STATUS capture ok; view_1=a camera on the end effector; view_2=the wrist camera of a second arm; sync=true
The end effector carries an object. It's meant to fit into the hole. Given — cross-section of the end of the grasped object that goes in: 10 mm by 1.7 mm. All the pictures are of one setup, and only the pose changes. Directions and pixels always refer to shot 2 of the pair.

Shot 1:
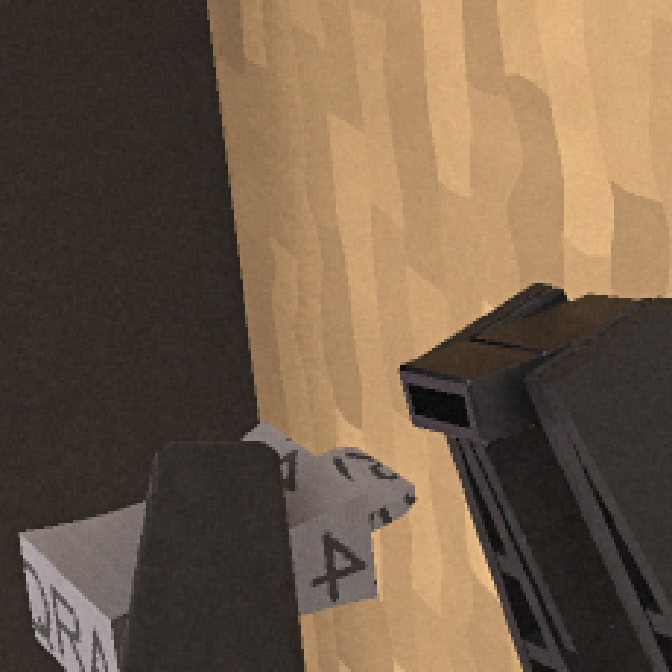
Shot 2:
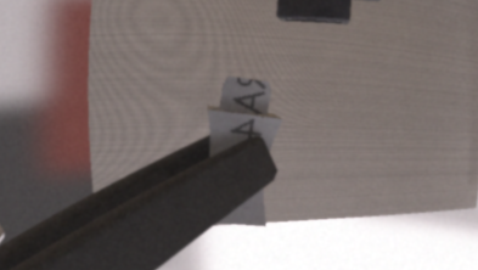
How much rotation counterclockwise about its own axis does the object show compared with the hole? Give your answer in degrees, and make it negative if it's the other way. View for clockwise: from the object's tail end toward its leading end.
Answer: -18
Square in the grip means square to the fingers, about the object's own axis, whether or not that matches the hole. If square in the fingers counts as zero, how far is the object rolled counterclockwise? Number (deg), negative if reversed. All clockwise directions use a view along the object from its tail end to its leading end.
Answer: 14
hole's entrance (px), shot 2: [313, 21]
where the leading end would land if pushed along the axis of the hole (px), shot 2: [251, 19]

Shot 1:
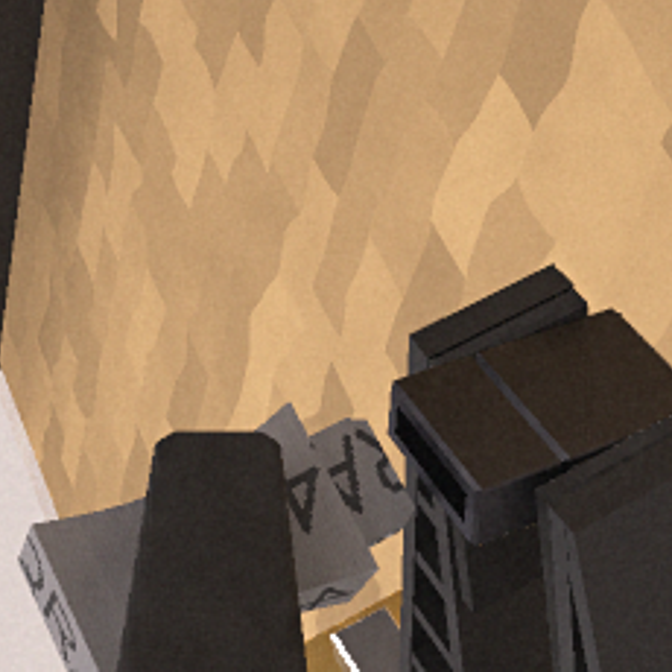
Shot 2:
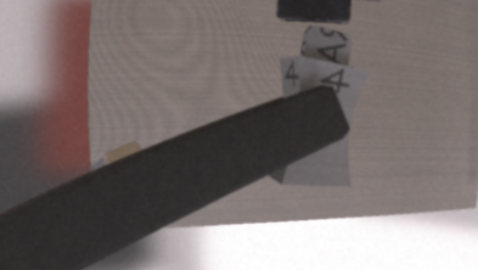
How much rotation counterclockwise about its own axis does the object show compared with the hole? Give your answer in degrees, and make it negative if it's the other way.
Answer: -29
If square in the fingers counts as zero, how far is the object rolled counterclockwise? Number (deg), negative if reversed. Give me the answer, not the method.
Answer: -29
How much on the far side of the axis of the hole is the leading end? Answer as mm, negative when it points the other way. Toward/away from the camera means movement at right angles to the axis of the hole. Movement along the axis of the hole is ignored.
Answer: -3
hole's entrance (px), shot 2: [313, 21]
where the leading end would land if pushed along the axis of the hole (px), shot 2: [330, 20]

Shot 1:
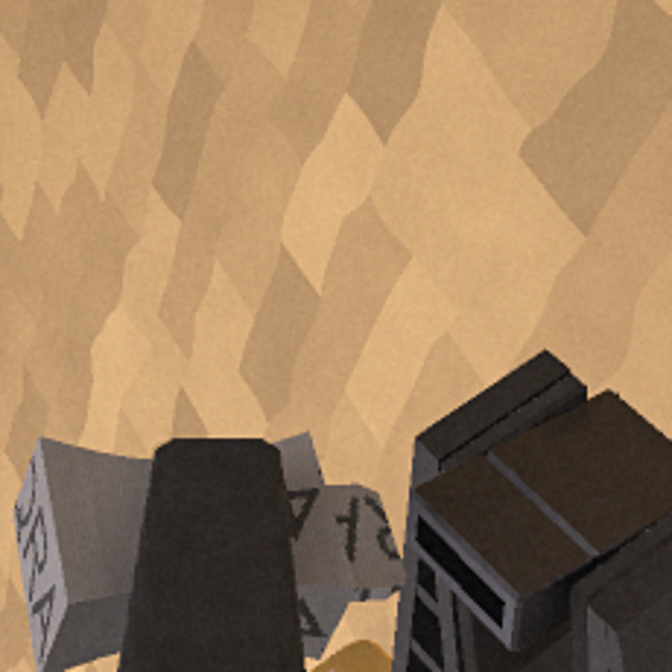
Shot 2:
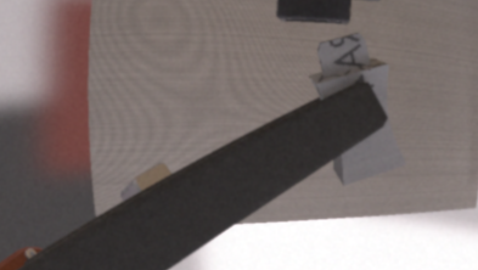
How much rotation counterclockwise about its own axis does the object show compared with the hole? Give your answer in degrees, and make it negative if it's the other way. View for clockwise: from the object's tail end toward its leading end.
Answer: -12
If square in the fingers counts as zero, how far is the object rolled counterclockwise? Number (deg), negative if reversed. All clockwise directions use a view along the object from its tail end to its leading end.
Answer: -10
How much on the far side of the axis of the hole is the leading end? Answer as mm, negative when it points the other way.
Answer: 0
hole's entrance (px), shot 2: [313, 21]
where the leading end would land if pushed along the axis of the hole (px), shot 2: [340, 23]

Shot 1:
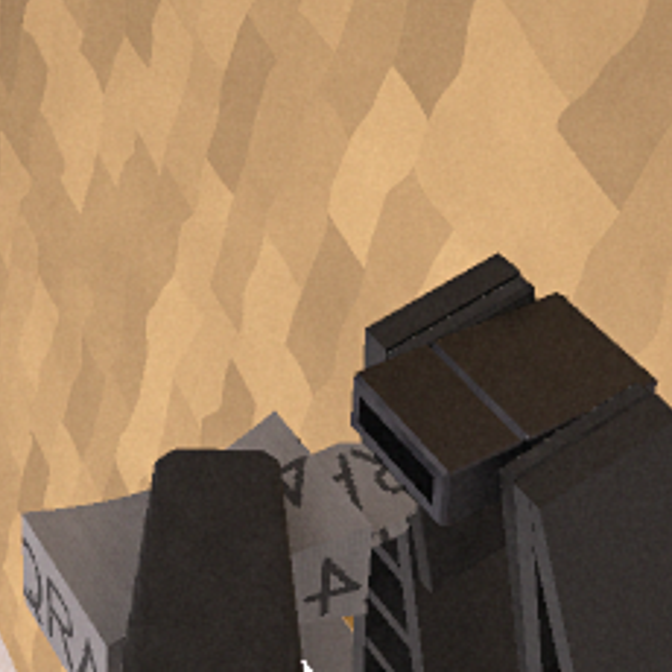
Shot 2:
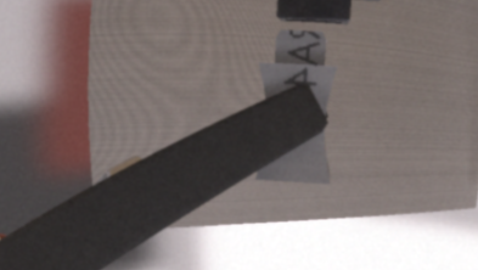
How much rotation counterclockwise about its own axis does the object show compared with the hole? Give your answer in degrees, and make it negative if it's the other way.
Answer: 0
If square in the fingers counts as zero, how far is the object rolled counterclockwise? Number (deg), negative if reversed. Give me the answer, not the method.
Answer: 0
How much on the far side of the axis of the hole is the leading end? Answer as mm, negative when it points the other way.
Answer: 0
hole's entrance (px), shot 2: [313, 21]
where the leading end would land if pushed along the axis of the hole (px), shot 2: [302, 20]

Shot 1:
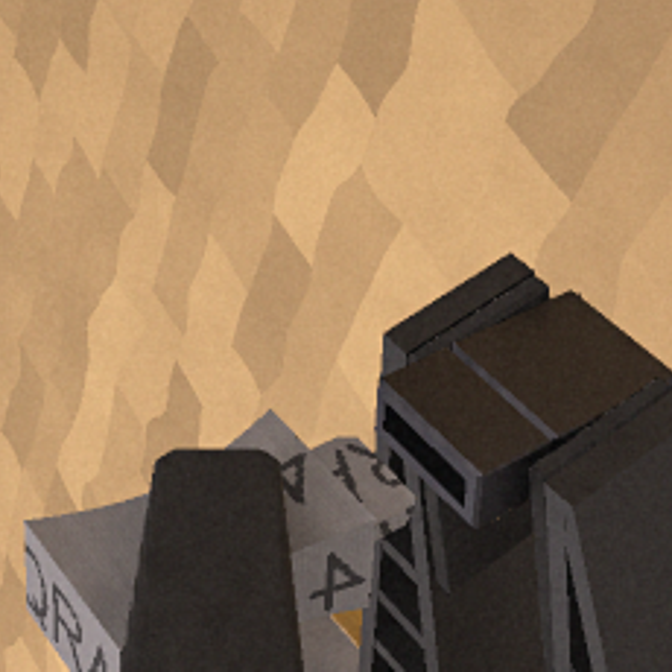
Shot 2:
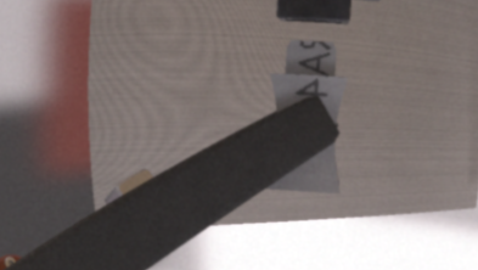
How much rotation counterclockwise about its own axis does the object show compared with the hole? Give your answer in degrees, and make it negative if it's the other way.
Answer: 0
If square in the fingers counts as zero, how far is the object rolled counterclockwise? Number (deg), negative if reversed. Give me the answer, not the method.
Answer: 0
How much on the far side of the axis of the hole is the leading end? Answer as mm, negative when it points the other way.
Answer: 0
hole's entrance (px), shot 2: [313, 21]
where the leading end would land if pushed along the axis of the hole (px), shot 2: [313, 21]
